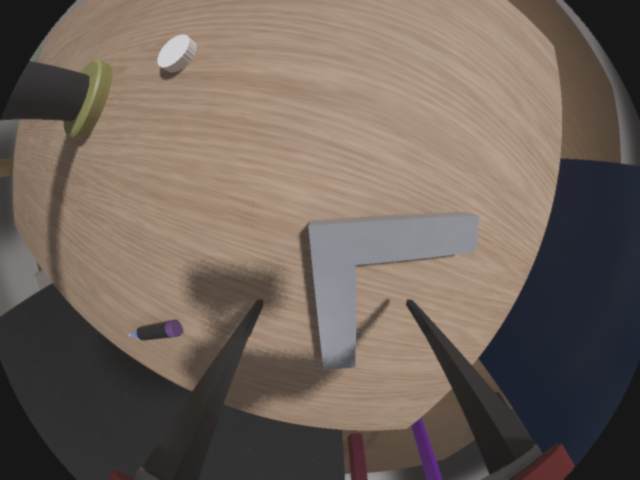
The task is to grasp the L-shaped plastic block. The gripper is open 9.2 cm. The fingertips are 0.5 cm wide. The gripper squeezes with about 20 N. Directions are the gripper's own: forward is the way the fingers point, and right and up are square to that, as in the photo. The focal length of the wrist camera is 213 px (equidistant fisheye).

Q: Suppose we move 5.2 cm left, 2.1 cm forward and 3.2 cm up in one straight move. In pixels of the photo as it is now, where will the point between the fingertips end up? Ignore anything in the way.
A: (258, 244)

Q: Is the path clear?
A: No
